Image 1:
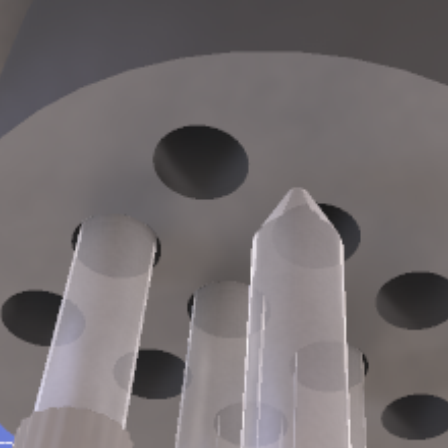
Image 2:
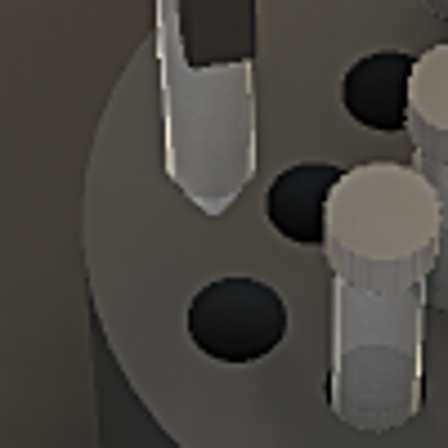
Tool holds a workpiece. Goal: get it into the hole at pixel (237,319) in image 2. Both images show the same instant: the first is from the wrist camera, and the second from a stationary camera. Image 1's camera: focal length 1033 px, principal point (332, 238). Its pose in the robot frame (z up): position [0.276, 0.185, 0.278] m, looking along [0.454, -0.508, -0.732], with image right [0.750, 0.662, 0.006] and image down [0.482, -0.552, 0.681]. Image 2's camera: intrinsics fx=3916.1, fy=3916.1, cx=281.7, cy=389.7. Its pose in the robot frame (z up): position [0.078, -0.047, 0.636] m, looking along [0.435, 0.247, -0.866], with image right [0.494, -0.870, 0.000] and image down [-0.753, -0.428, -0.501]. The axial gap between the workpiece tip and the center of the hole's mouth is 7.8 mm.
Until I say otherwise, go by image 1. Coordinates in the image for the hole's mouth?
(201, 163)

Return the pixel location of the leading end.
(297, 195)

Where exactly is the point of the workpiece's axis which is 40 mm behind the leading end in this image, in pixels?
(296, 420)

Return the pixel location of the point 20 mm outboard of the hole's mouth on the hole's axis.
(188, 257)

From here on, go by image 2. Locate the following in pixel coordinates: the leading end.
(214, 206)

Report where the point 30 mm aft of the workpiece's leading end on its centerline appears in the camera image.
(207, 84)

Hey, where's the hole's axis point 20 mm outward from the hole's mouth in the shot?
(235, 244)

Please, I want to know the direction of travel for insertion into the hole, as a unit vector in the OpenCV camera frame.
[0.00, 0.50, 0.87]

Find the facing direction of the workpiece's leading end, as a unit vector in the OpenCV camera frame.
[0.02, 0.51, 0.86]

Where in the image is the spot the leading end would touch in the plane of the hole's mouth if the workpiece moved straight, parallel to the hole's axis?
(214, 235)

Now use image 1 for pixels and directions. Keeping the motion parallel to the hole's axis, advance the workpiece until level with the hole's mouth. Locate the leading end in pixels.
(298, 161)

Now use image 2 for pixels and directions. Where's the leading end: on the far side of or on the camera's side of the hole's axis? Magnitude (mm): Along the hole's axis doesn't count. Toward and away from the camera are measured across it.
far side, 14.3 mm

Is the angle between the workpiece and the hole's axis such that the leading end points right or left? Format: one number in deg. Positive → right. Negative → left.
1

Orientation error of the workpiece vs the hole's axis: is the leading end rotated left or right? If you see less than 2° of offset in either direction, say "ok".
ok

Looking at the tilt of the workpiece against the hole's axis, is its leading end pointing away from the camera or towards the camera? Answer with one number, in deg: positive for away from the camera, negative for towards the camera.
-1

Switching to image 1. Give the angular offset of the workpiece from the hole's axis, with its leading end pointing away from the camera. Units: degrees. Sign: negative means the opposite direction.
1
